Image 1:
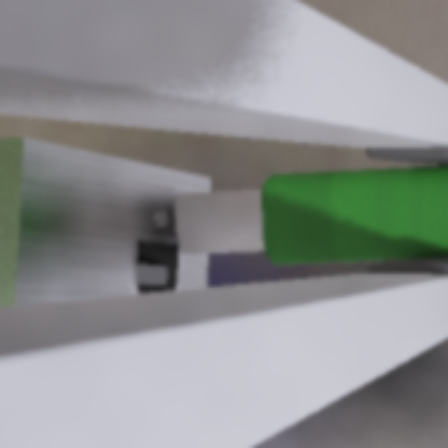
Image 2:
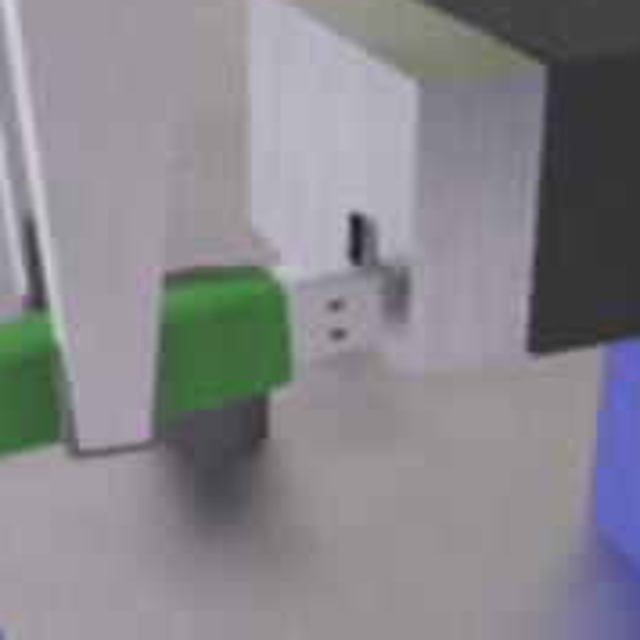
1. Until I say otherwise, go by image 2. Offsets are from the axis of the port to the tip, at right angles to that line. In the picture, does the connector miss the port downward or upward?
It misses downward in the picture.
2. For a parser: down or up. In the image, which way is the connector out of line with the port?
down
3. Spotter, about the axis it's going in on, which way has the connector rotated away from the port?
Counterclockwise
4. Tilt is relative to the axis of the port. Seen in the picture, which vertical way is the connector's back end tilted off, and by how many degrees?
Down, 4°
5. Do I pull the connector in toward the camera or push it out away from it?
Push it out away from the camera, 4.2 mm.
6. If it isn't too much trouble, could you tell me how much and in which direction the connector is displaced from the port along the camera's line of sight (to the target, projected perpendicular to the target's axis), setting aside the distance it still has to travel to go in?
4.2 mm toward the camera
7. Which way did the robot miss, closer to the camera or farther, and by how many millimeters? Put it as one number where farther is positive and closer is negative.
-4.2 mm
